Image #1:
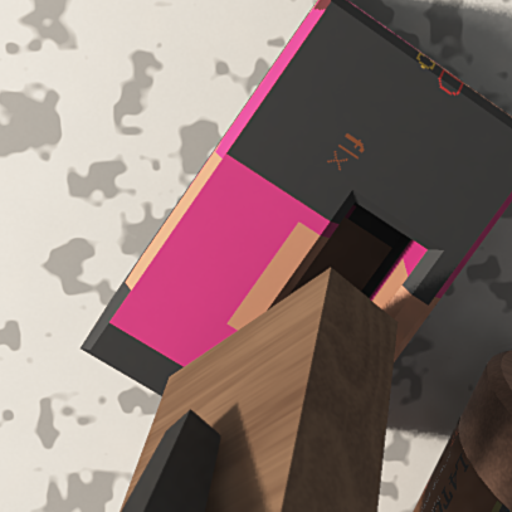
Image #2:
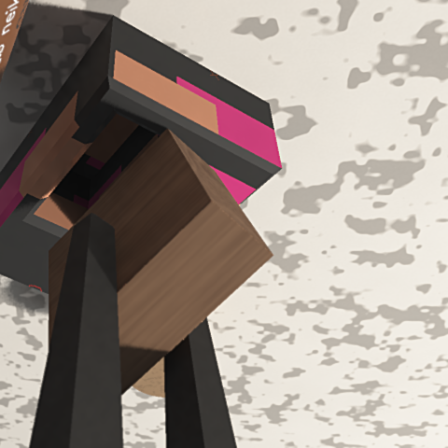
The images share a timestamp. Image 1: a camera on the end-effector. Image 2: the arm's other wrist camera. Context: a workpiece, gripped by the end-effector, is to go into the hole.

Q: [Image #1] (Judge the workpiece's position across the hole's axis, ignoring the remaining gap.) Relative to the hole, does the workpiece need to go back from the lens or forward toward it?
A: Forward toward the lens, 1.6 mm.
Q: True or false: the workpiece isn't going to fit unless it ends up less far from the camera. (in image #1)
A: True
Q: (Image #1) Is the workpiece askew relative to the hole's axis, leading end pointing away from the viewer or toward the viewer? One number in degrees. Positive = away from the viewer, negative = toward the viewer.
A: -24
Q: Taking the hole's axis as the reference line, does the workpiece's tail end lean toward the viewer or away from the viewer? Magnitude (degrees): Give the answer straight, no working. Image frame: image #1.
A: away, 24°
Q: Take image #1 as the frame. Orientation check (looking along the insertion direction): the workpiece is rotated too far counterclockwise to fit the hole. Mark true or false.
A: False
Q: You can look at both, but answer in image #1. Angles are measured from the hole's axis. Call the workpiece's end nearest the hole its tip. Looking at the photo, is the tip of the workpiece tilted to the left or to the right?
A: To the right.
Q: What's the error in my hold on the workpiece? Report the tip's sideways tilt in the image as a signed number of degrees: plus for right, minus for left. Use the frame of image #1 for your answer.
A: 7°
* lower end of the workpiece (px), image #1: (279, 350)
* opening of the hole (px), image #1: (326, 321)
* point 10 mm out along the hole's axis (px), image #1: (326, 343)
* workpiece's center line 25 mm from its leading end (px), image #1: (247, 479)
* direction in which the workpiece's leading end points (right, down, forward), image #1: [0.07, -0.56, 0.83]
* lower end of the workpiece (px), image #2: (130, 211)
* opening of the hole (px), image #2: (98, 186)
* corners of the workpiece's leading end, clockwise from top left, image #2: (167, 127), (214, 170), (95, 287), (48, 250)
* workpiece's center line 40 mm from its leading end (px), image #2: (155, 299)
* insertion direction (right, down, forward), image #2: [0.09, -0.69, 0.72]
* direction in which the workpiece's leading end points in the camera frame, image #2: [-0.04, -0.33, 0.94]
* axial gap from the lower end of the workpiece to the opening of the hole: 9.3 mm
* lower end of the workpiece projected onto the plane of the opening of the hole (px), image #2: (131, 183)
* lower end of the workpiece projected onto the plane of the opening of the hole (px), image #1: (281, 328)
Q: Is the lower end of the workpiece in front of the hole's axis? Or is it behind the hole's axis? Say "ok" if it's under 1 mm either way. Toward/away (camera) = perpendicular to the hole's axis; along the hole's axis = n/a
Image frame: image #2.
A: in front
